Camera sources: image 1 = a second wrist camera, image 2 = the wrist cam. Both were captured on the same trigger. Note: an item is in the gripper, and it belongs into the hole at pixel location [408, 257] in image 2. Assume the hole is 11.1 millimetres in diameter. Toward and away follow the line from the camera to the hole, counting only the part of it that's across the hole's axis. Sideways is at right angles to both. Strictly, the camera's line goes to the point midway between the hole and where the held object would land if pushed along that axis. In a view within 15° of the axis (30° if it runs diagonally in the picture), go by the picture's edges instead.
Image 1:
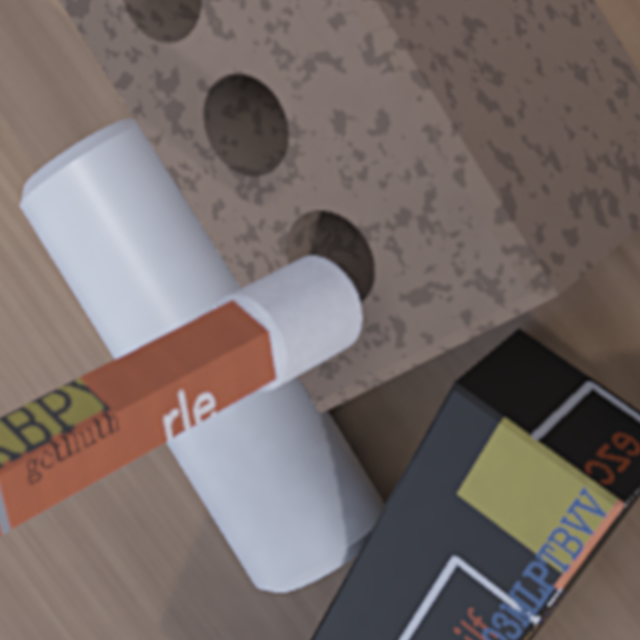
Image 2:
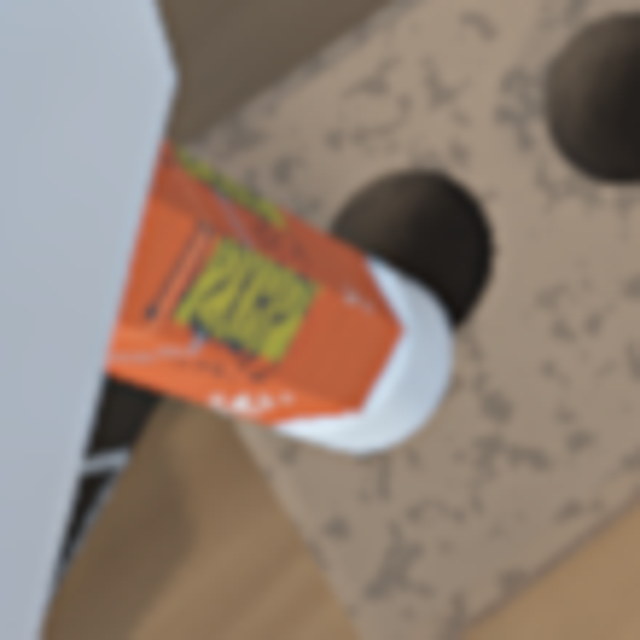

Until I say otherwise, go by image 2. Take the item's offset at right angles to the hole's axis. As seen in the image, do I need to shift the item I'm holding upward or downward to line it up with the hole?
upward
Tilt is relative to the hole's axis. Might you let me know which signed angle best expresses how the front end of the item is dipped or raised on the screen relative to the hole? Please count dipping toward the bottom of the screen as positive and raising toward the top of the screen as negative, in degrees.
+8°
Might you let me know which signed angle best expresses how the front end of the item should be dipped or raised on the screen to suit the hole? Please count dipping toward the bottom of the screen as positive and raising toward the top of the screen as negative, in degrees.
-8°
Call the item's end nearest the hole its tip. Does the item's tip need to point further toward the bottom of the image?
No
